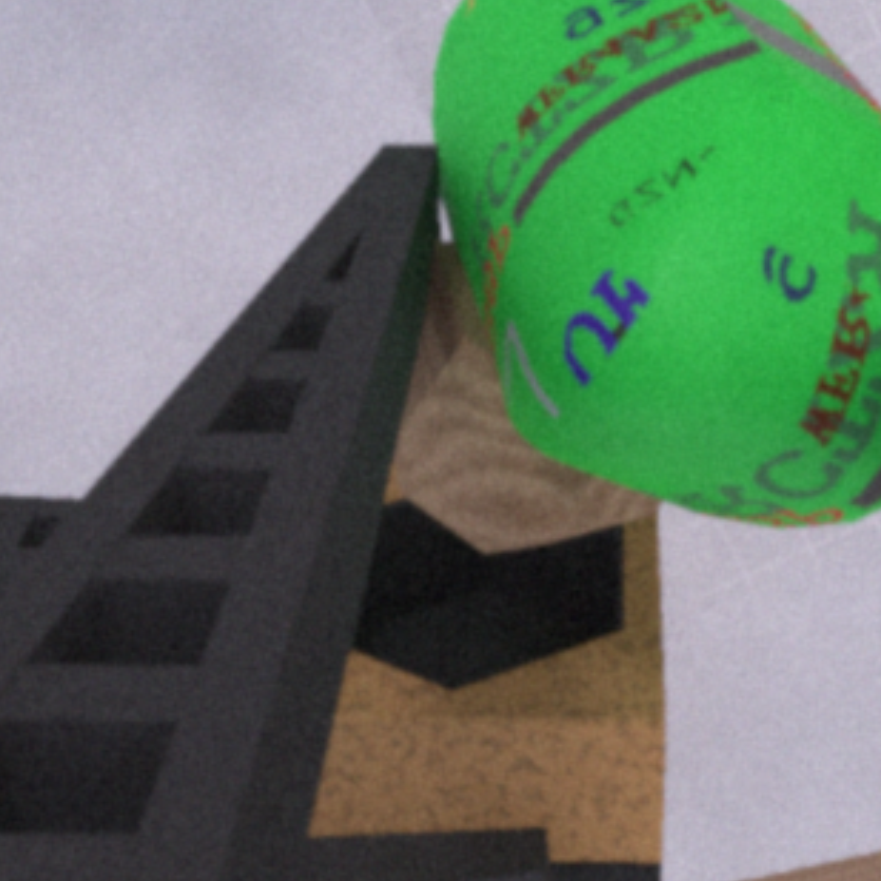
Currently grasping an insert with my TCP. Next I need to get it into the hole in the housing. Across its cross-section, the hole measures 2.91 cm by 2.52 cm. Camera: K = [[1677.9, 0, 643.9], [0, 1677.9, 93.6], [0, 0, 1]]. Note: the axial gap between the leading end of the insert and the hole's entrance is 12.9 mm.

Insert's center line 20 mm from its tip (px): (607, 289)
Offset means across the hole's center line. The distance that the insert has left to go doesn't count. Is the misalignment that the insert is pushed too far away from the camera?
No
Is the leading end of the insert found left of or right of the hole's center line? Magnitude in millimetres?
Left, 0.1 mm
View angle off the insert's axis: 62 degrees
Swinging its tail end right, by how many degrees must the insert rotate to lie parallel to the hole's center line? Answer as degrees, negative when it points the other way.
-33
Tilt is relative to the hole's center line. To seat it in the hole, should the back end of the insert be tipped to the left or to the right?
left
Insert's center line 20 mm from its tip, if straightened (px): (462, 252)
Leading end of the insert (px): (466, 486)
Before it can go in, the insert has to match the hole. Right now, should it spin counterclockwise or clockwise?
clockwise
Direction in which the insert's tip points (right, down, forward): [-0.56, 0.80, 0.24]
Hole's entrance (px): (468, 572)
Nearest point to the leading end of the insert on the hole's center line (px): (466, 438)
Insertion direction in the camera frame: [-0.02, 0.94, 0.33]
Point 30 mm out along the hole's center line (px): (463, 248)
